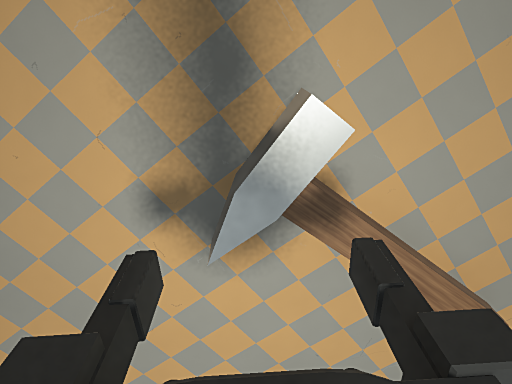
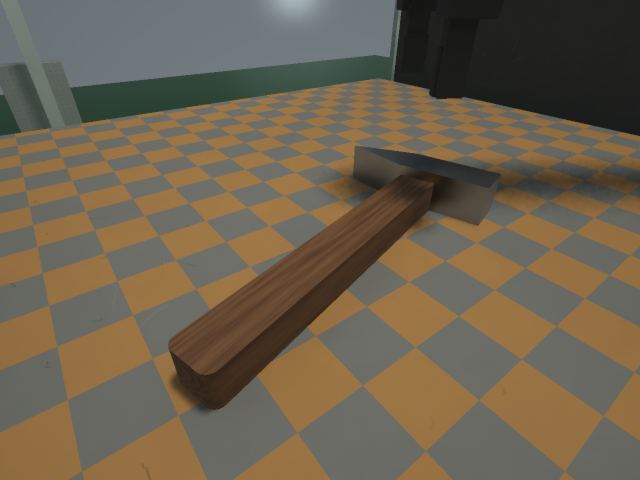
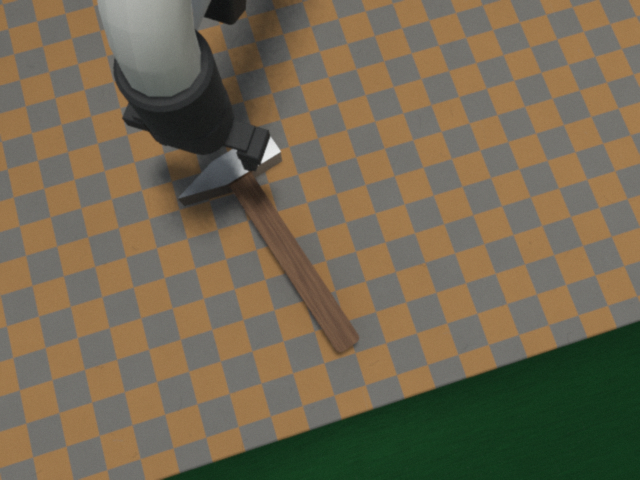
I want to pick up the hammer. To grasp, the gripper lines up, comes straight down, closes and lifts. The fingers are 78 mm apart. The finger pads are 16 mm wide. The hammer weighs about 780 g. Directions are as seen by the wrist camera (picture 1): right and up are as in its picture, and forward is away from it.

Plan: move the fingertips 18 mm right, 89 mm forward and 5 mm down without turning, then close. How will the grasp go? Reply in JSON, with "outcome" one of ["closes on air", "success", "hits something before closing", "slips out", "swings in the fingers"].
{"outcome": "hits something before closing"}

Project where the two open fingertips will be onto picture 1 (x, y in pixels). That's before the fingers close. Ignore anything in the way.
(226, 243) and (337, 237)

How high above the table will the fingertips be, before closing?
11 mm
